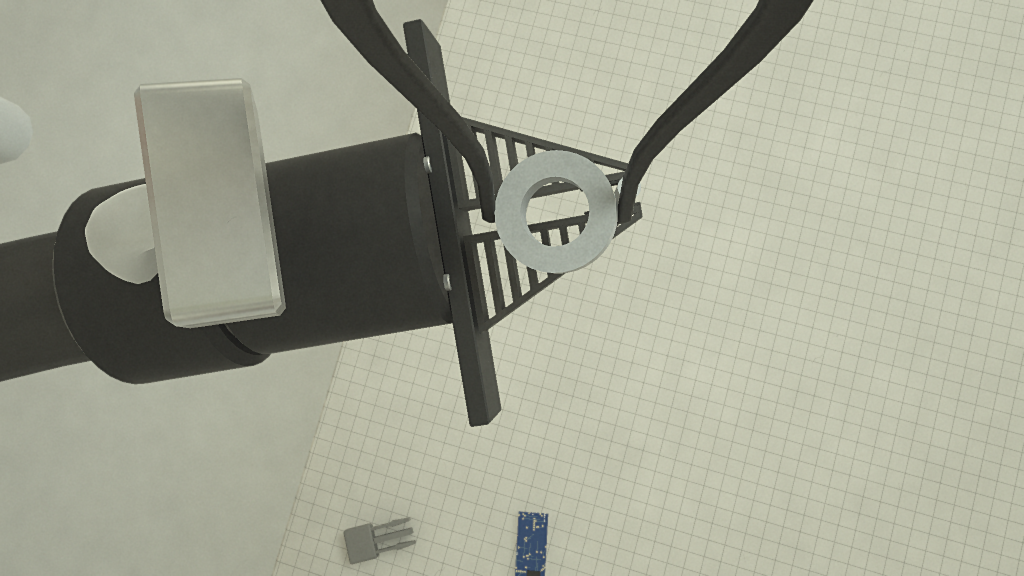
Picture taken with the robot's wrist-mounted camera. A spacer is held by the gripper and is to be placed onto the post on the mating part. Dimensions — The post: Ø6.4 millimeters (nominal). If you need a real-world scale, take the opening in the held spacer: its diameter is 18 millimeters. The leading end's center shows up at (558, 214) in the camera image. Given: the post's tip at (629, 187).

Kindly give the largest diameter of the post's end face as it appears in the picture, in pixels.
24 px

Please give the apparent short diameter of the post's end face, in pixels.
23 px

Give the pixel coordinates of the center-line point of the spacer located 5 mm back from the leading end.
(556, 213)

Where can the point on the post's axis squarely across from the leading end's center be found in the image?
(630, 185)

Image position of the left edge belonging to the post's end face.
(617, 187)

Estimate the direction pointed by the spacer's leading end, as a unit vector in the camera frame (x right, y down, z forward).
[0.19, 0.00, 0.98]

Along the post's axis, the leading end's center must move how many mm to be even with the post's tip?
Unclear when looking along the axis: about 0 to 13 mm. A side view would help.

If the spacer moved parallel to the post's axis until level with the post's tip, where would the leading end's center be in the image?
(558, 216)

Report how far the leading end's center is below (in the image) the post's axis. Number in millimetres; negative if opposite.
8

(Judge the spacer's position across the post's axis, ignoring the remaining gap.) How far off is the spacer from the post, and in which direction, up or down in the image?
8 mm down

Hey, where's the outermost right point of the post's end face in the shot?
(641, 187)

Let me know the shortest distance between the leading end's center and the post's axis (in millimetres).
21 mm
